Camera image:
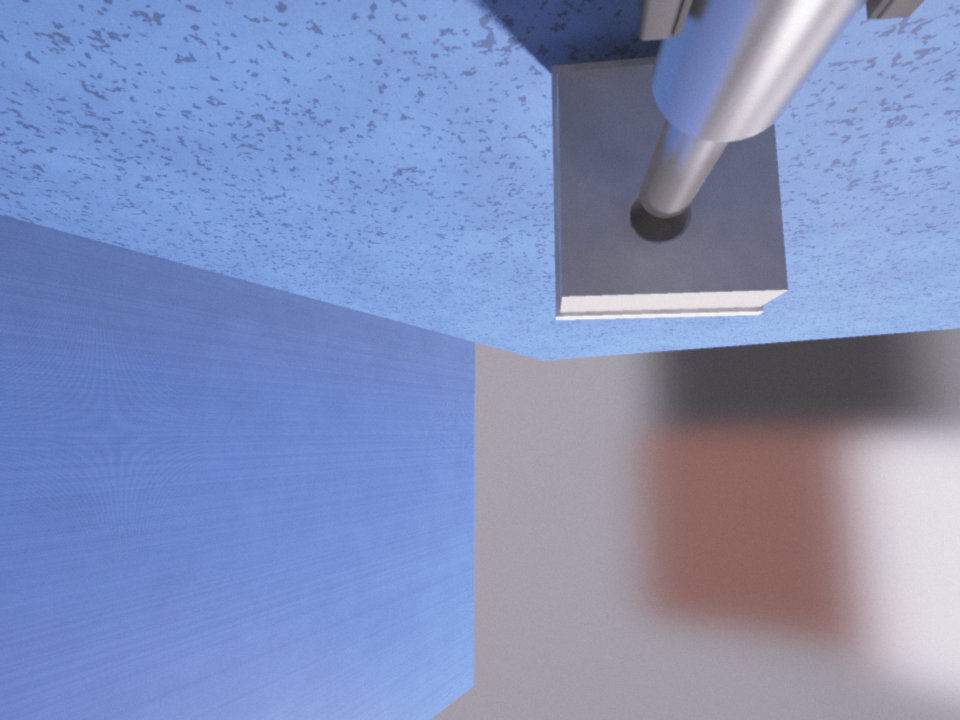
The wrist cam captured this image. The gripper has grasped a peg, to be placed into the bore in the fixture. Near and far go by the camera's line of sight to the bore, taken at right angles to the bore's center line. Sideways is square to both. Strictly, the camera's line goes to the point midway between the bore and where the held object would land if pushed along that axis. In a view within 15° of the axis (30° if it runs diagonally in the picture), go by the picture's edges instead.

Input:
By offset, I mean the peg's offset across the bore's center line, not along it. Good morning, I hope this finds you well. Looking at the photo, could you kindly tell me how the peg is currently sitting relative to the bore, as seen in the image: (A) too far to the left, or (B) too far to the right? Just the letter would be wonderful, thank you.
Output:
A
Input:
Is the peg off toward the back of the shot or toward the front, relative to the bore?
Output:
Toward the back
